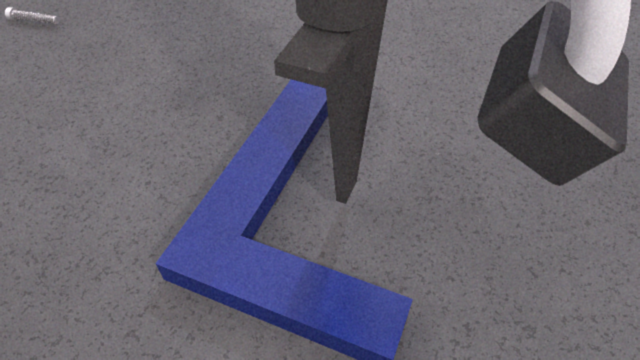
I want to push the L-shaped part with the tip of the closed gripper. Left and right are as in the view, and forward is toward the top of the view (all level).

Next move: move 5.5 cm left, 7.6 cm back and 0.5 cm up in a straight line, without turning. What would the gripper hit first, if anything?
The L-shaped part
